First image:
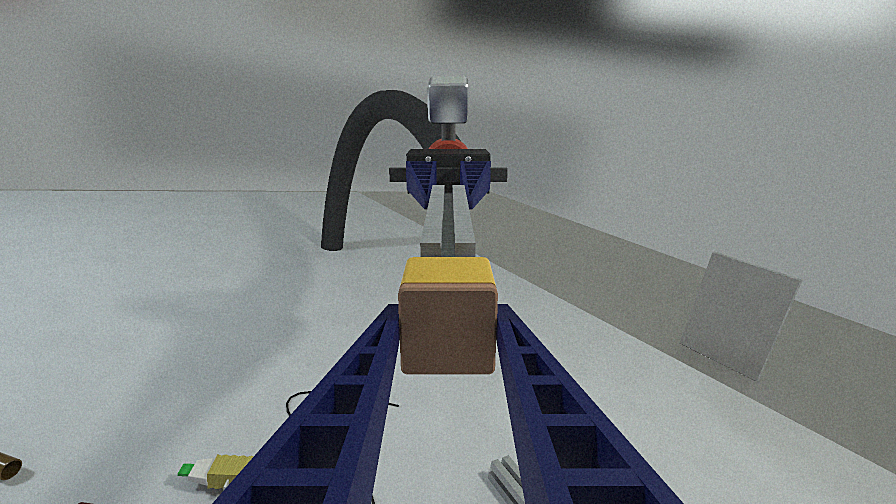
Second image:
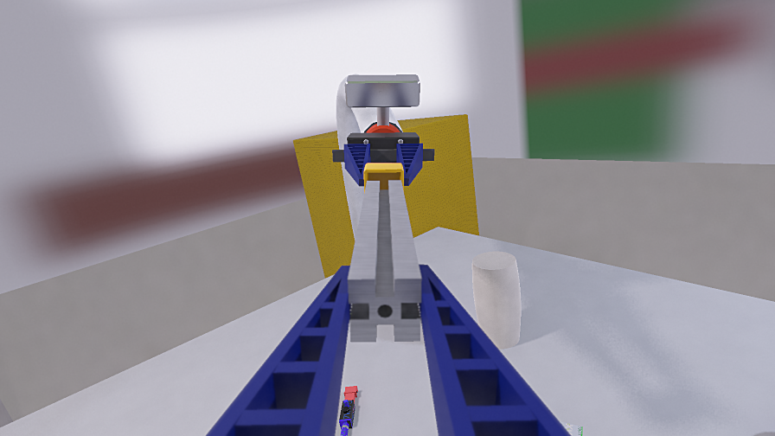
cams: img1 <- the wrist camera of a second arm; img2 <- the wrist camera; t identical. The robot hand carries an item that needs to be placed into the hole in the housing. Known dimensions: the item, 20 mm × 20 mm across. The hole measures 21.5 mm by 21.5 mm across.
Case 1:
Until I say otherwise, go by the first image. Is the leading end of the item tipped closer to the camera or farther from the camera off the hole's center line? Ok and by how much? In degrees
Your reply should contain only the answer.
0°
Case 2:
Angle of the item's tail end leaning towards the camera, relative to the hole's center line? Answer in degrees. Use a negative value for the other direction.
0
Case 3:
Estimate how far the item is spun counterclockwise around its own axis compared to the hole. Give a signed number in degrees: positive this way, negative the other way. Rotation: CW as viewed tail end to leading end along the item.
0
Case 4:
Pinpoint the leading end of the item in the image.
(447, 269)
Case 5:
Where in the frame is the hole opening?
(447, 295)
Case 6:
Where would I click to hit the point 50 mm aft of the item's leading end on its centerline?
(448, 232)
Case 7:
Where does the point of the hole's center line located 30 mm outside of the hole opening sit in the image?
(447, 263)
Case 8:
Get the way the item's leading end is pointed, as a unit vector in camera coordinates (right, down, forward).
[0.00, 0.31, -0.95]
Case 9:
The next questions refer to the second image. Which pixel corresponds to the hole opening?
(384, 188)
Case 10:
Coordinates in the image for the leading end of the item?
(384, 197)
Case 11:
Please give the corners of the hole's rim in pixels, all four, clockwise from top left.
(367, 172), (400, 172), (400, 204), (367, 205)
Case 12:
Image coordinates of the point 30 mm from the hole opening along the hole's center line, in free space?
(384, 201)
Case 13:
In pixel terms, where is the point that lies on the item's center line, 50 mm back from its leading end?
(384, 224)
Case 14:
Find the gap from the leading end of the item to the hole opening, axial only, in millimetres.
22.7 mm
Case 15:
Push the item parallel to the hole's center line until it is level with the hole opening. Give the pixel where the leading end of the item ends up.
(384, 188)
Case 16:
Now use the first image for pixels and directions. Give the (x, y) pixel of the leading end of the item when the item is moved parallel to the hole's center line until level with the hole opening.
(447, 293)
